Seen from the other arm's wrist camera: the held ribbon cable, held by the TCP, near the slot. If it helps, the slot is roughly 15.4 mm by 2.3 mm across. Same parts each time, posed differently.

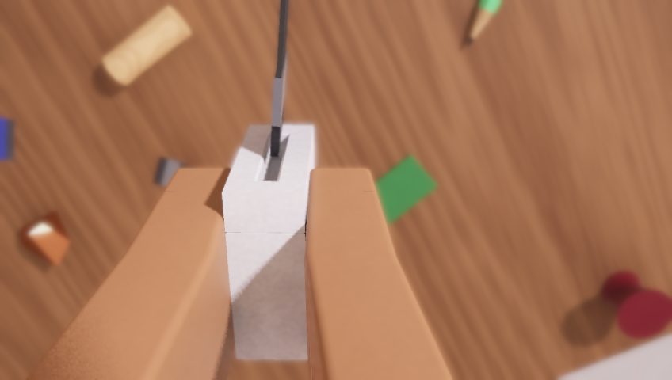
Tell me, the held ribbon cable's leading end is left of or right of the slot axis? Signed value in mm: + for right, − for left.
0.6

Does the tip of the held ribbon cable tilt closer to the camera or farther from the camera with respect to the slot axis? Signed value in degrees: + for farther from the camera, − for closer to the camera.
-1
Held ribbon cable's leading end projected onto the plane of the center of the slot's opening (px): (277, 139)

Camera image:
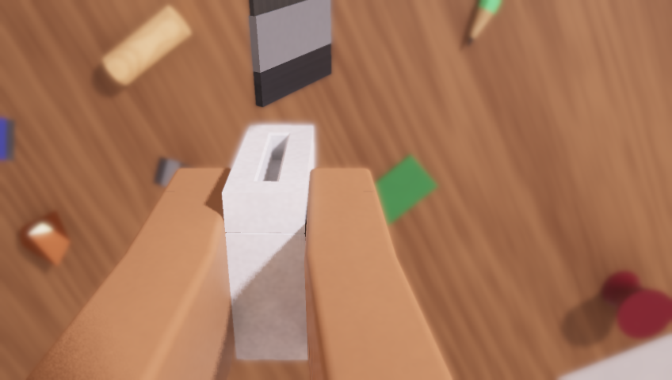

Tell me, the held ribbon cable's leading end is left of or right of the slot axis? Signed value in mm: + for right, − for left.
3.1

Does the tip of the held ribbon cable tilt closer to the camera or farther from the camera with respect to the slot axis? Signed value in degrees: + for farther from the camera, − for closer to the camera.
2
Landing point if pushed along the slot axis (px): (298, 158)

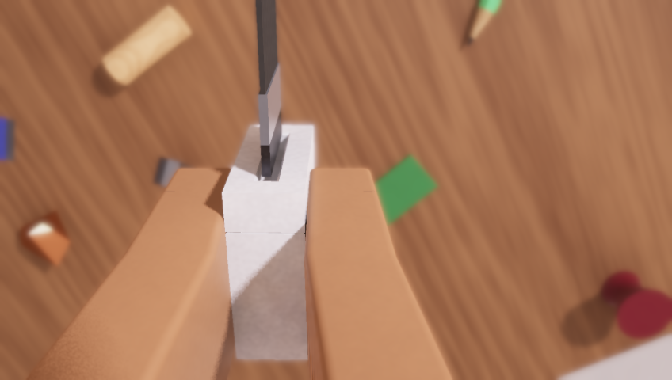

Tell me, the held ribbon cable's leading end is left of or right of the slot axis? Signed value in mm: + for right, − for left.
-0.1

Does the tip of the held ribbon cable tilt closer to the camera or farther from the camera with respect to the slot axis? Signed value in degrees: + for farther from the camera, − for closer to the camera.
0
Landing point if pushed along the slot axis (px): (272, 155)

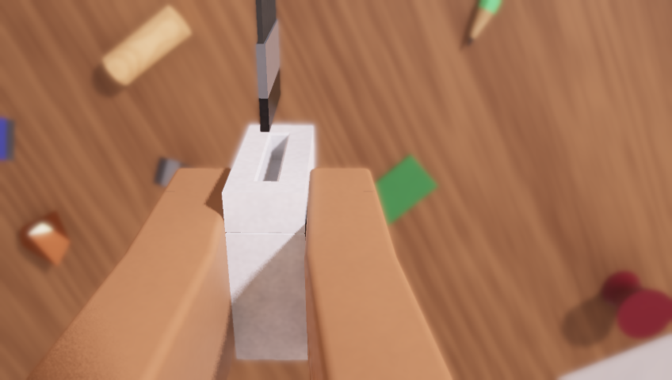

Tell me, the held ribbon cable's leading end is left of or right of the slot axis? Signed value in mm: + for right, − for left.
0.0

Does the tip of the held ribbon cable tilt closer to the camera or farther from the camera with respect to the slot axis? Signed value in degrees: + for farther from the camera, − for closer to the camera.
0
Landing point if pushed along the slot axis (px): (273, 154)

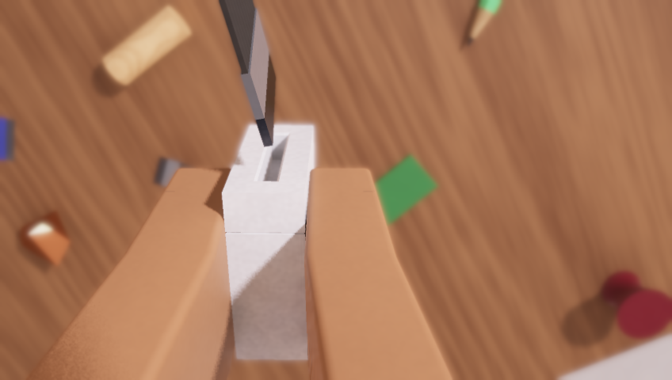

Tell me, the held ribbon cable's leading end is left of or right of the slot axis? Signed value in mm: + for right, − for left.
-0.1

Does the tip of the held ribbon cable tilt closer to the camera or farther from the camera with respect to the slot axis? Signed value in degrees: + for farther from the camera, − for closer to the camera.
17
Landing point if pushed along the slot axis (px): (272, 155)

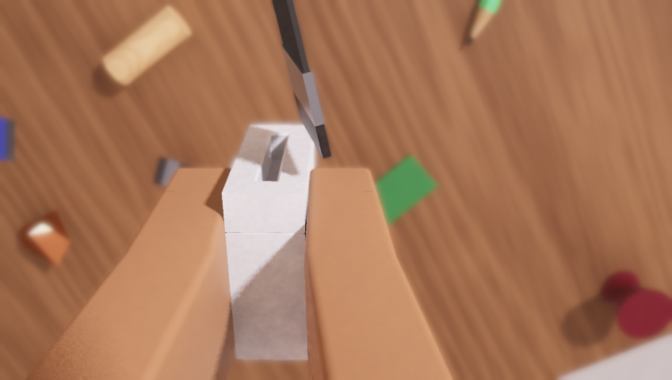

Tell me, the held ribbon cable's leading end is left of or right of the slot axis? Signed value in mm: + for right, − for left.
5.2

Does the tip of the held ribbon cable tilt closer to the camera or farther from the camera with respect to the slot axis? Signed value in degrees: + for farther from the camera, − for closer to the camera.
2
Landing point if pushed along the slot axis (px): (314, 163)

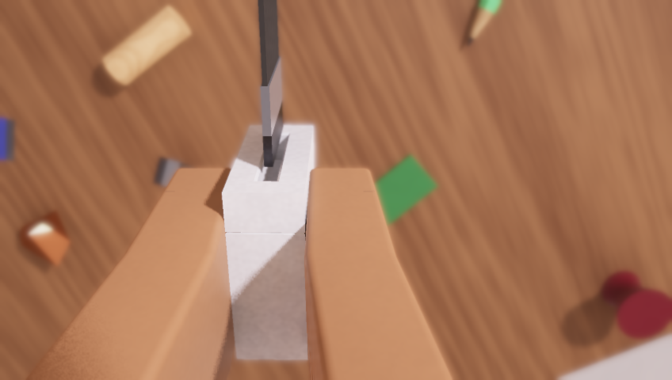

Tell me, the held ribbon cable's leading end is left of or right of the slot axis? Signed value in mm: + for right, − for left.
0.2

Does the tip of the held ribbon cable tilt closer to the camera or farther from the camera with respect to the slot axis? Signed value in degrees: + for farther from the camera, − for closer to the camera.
0
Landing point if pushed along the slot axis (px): (274, 147)
